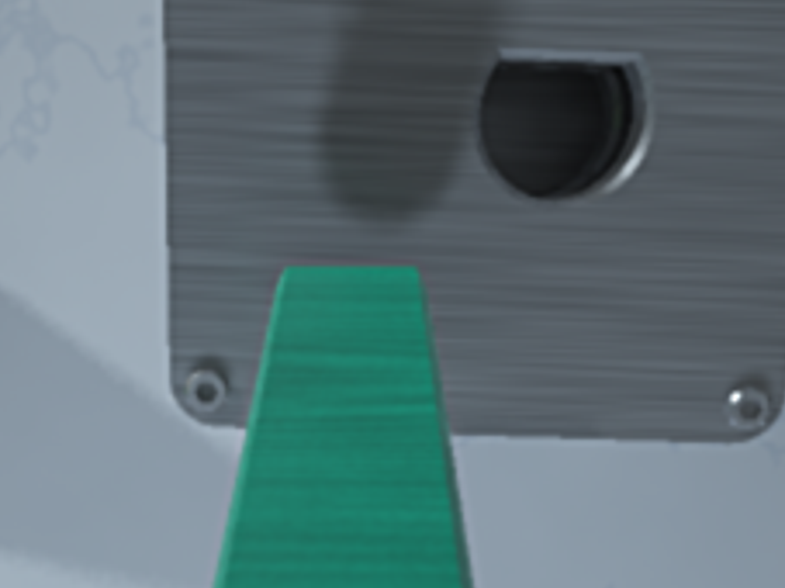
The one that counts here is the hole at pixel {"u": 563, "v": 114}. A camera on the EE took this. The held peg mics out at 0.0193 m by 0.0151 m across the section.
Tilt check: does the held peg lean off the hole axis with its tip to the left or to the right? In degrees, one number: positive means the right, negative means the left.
1
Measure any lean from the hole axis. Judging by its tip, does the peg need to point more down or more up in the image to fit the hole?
down
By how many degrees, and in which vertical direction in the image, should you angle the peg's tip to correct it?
11° down
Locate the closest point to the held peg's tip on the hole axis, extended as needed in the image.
[590, 111]
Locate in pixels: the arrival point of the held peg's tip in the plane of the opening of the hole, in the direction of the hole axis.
[350, 293]
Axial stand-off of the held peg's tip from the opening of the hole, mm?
Can't tell exactly from nearly end-on: roughly 4 to 21 mm. A side view would settle it.
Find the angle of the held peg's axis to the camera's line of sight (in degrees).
19
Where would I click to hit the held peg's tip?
[351, 310]
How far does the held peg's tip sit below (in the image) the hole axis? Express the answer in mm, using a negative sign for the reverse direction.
23
